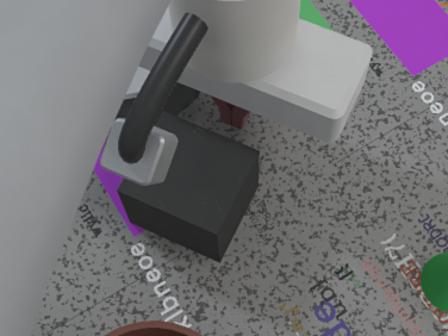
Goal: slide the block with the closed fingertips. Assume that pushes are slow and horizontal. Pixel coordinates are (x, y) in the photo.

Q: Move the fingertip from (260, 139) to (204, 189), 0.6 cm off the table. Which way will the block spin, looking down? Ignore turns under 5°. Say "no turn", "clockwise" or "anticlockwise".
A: no turn
